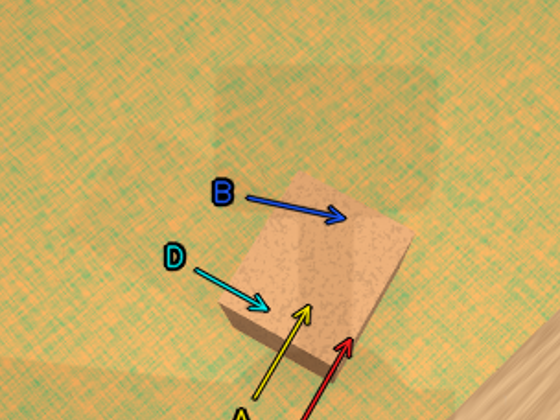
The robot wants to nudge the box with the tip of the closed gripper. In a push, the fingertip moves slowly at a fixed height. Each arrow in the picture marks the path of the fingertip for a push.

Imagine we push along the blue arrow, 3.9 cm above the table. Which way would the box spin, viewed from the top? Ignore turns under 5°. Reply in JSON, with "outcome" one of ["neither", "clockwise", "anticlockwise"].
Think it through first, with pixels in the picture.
The push goes from [248, 197] to [343, 218].
In the picture, it goes mostly right.
The center of mass is at [317, 283]. Projected to the push's height, it's at [317, 273].
The push's line passes above the center of mass.
Pushing right, above the center of mass, turns it clockwise.
Answer: {"outcome": "clockwise"}
